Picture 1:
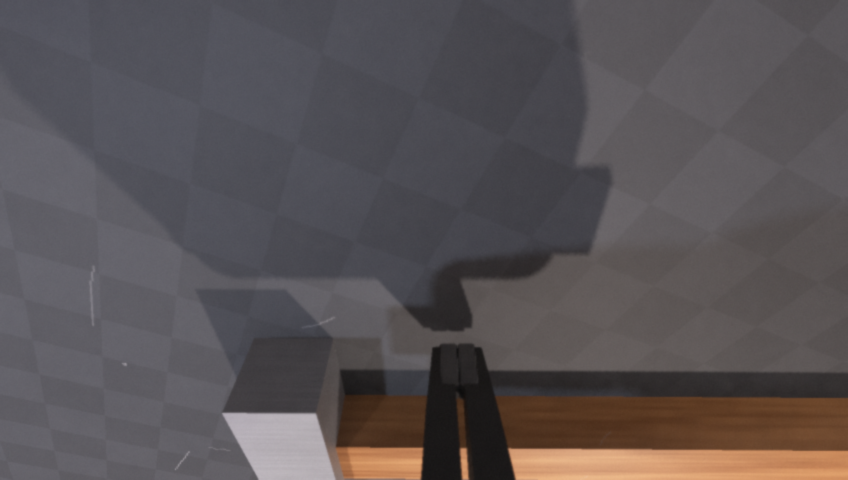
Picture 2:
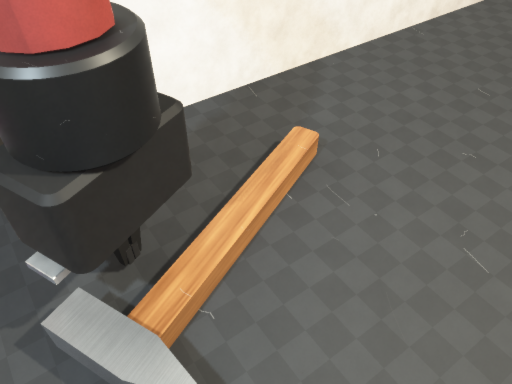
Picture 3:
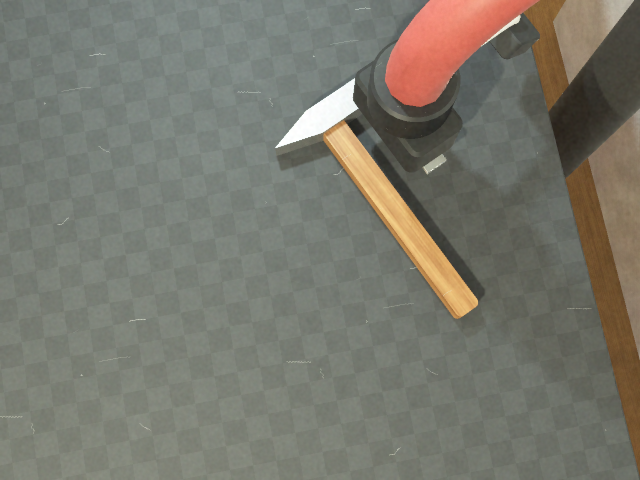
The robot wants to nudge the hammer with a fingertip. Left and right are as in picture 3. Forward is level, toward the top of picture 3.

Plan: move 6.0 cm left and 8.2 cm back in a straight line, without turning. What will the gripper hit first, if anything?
The hammer
